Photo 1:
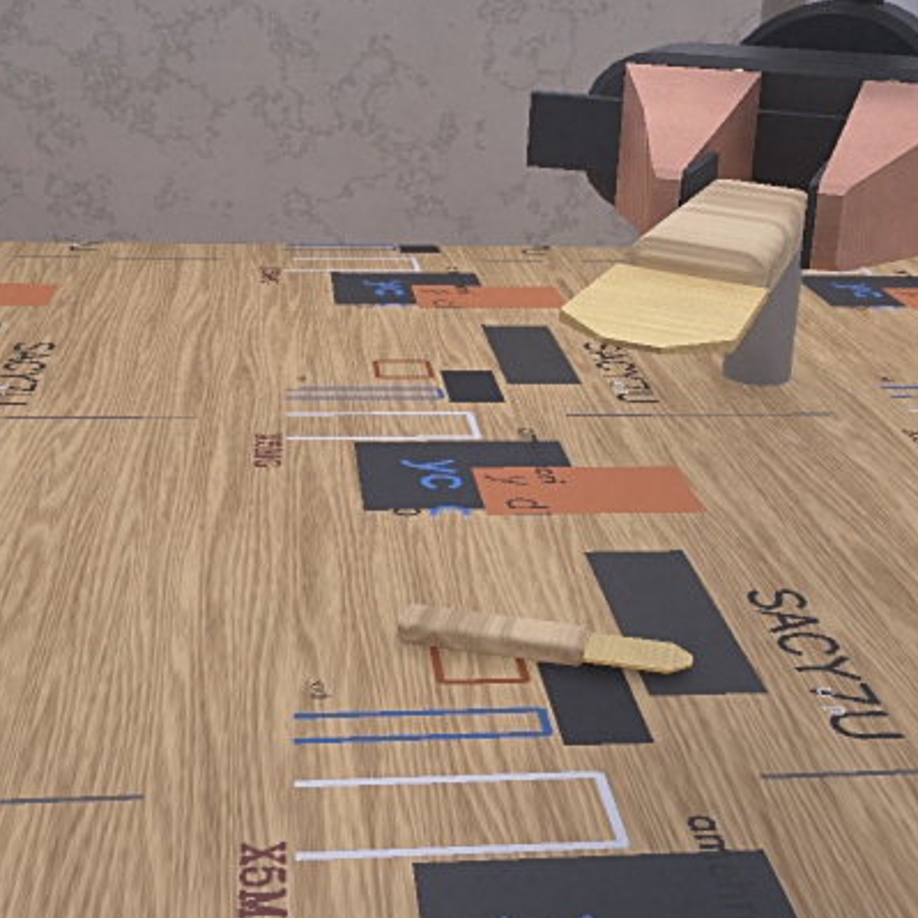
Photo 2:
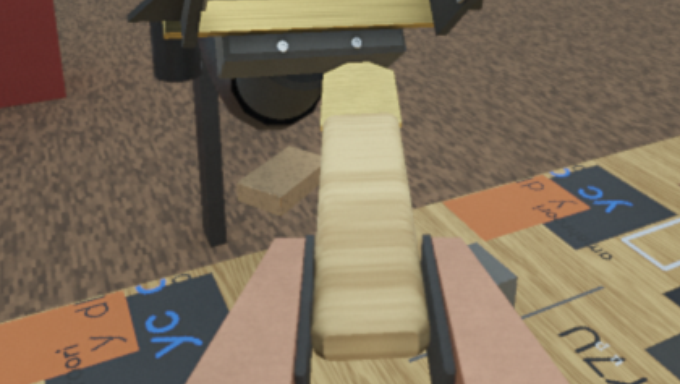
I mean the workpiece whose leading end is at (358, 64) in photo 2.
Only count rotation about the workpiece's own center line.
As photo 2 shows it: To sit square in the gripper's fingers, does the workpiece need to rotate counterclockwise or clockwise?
Clockwise
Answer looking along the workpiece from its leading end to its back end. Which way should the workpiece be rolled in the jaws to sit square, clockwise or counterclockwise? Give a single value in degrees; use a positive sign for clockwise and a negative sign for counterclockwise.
-3
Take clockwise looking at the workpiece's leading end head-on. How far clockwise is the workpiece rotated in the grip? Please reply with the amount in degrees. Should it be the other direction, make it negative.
3
